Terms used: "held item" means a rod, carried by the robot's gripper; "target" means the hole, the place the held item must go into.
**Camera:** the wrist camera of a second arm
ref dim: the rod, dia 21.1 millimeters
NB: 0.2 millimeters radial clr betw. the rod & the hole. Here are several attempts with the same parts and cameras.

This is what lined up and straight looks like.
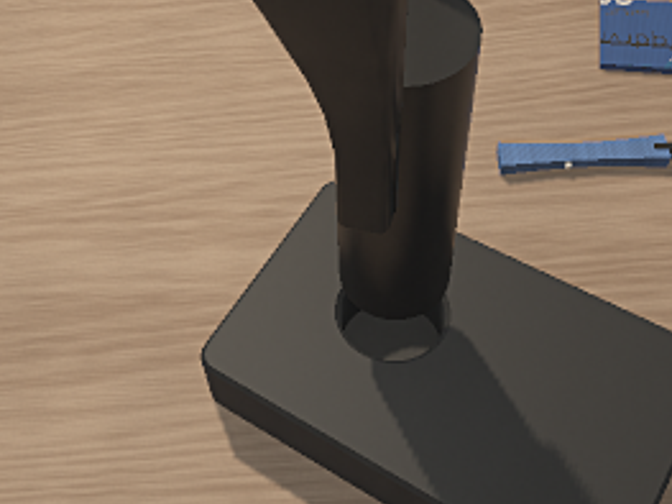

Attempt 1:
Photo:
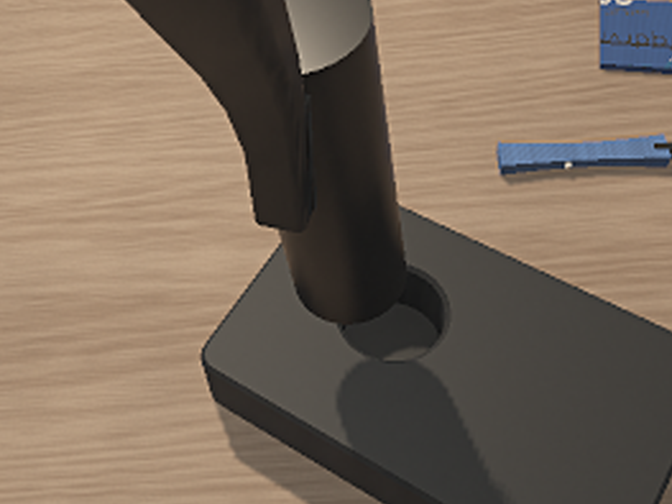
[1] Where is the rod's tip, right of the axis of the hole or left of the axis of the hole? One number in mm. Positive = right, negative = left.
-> -8.2

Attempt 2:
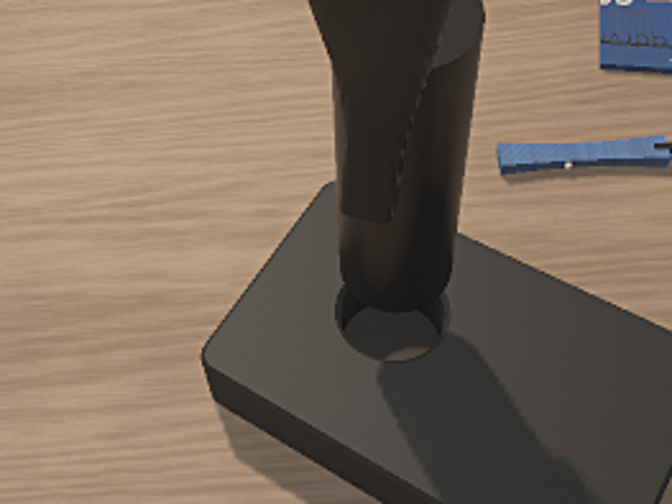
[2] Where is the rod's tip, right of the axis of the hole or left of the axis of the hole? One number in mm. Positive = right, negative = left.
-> 0.2

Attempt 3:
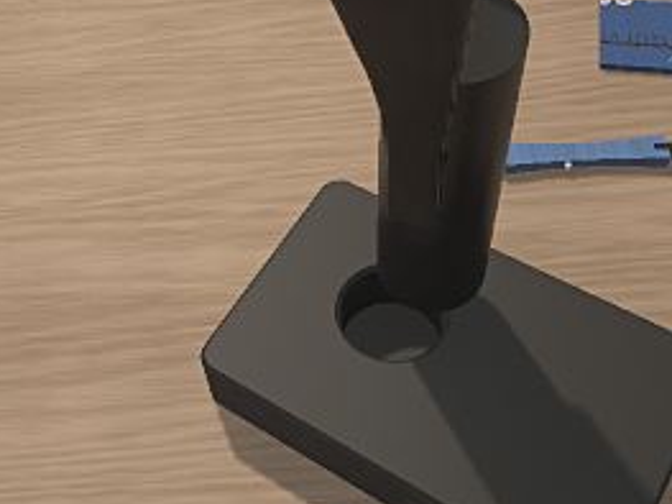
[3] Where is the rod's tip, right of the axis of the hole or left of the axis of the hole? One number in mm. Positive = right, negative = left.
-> 6.9

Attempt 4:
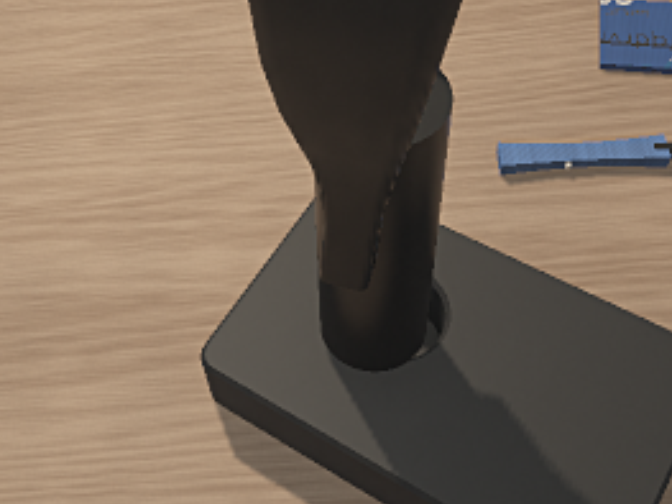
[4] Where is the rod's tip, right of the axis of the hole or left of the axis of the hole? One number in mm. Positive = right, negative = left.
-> -3.8

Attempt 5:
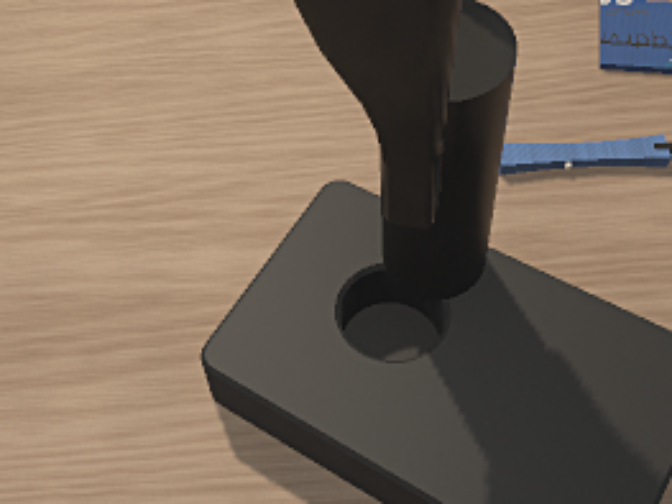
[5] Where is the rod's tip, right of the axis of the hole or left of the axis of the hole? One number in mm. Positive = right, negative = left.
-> 7.5
